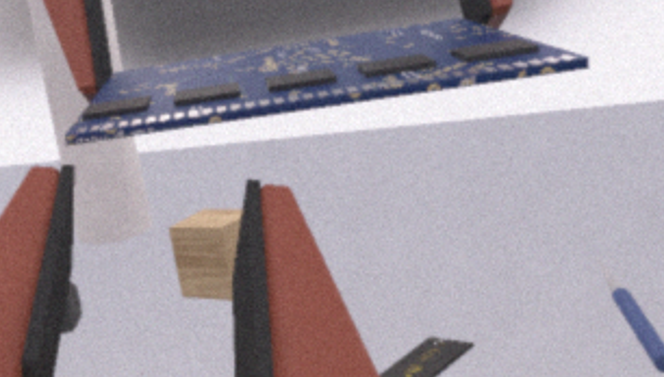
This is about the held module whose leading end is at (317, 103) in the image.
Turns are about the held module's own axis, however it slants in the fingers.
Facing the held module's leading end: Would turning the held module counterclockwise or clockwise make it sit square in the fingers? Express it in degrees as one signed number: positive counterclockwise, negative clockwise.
+2
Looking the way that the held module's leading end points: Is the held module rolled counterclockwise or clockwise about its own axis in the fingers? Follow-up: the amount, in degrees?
2 degrees counterclockwise
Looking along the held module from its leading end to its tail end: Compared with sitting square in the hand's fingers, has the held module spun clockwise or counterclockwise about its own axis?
clockwise
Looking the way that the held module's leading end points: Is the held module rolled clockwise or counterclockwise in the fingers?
counterclockwise
